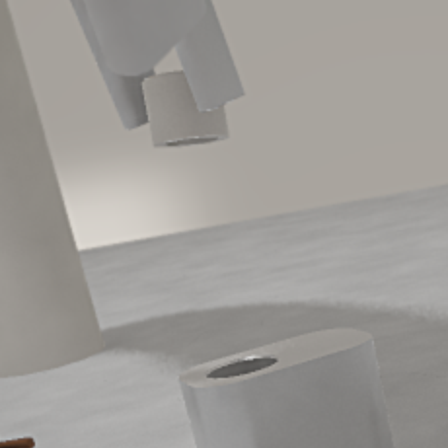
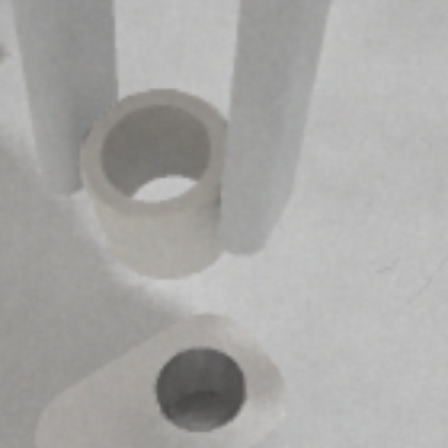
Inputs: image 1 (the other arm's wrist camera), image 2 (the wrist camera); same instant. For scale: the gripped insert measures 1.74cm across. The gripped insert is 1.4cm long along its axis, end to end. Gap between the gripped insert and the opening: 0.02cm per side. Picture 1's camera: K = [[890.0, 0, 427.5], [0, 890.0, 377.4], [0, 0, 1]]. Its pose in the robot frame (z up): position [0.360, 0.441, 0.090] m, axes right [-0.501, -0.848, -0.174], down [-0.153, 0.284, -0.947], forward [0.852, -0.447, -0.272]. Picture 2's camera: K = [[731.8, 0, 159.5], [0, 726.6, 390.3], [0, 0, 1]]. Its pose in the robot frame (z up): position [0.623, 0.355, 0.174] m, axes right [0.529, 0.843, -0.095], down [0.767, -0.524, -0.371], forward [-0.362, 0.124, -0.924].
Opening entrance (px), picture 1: [241, 366]
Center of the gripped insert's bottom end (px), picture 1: [191, 141]
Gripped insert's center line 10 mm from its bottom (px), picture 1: [183, 97]
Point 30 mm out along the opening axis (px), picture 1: [213, 248]
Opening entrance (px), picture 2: [200, 386]
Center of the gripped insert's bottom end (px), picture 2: [170, 218]
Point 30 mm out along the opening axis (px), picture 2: [192, 316]
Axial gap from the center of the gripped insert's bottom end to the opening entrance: 55 mm
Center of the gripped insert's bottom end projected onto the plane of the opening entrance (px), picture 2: [193, 381]
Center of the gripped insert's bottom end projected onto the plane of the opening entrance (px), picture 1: [246, 366]

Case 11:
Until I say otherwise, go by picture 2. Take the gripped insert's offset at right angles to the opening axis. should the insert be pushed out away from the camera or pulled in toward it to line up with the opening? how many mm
pulled in toward the camera, 1 mm

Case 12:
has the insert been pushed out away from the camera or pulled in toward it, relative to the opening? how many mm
pushed out away from the camera, 1 mm

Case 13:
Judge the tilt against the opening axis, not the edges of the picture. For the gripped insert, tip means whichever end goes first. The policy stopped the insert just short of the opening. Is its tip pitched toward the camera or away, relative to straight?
Its tip is pitched away from the camera.

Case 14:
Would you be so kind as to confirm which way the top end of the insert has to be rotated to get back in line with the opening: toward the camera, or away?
Away

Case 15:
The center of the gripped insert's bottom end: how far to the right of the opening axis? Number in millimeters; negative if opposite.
-1

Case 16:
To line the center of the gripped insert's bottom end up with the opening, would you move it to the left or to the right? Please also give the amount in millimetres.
1 mm right

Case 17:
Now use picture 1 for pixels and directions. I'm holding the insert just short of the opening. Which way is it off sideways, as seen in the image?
Right.

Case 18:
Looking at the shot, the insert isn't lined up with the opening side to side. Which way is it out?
Right
